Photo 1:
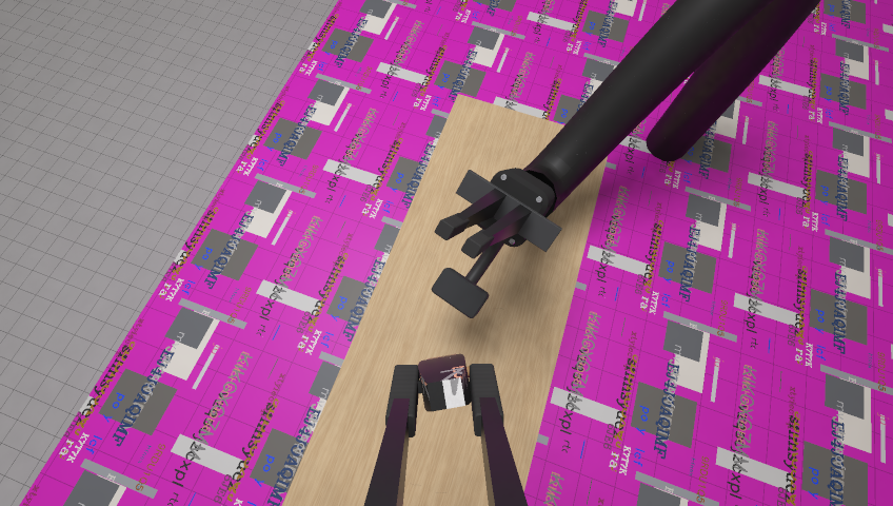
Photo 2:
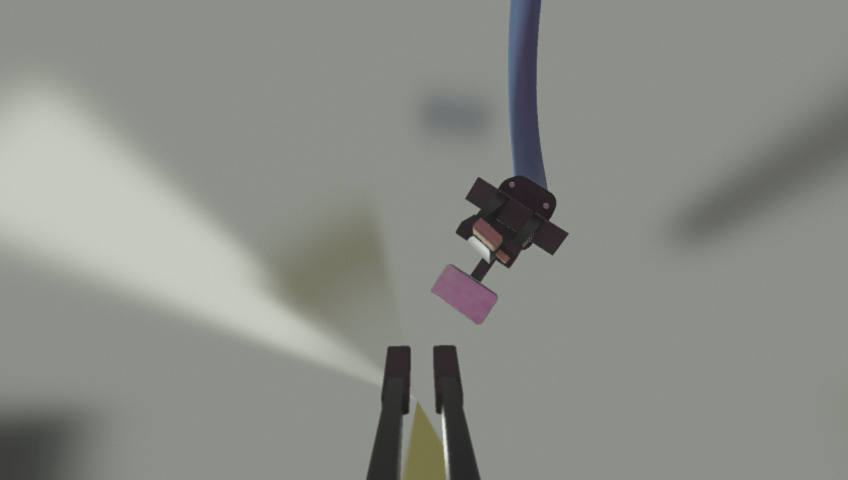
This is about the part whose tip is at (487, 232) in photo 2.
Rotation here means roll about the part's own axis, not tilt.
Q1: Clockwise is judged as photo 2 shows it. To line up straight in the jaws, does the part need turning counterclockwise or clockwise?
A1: counterclockwise
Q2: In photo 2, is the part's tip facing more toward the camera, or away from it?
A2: toward
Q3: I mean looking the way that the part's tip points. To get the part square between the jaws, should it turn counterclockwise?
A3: no
